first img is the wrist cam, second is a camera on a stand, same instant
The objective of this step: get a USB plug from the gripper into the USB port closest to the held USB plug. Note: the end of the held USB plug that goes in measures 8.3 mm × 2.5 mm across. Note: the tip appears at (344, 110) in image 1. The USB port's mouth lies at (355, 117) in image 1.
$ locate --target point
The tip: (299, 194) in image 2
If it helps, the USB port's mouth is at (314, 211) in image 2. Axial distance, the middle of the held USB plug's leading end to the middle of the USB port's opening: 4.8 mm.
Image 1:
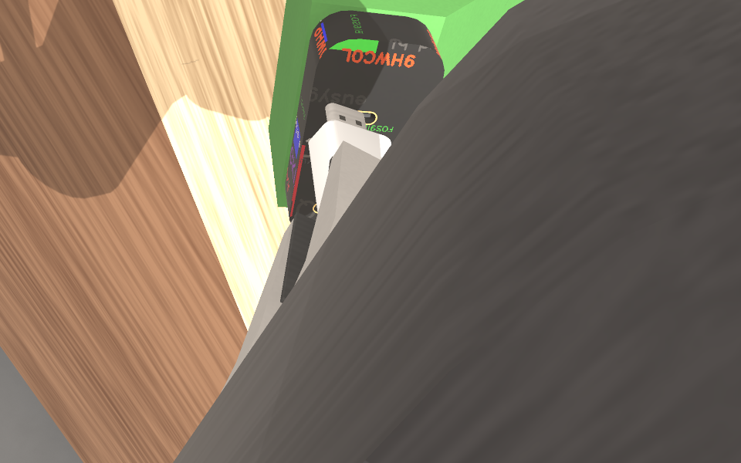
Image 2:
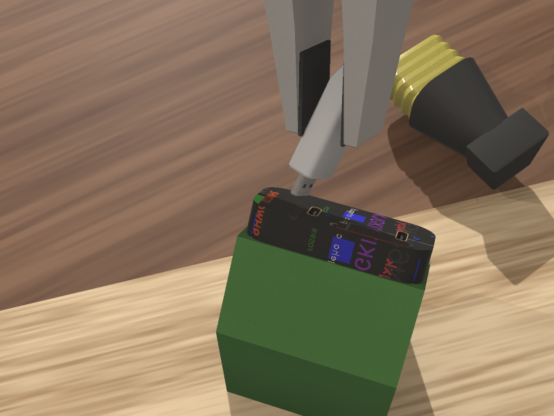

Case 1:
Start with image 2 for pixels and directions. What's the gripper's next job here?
Tilt the USB plug's back end 12° left, pivoting on its tip. Twist it 21° counterclockwise, as seen from its back end. Move the USB plug 5.4 mm right and 3.1 mm farther from the camera. Then slide it straight in.
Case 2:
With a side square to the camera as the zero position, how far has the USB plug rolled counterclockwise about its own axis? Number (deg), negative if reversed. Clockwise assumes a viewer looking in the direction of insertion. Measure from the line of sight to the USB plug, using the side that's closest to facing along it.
-26
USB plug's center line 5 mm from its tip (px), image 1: (348, 131)
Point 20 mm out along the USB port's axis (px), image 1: (372, 185)
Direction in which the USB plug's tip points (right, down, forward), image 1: [-0.15, -0.86, 0.49]
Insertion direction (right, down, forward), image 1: [-0.17, -0.73, 0.66]
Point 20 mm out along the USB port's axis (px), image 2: (330, 144)
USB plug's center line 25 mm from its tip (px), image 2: (338, 114)
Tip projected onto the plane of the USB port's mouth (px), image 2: (295, 209)
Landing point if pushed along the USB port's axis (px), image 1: (341, 95)
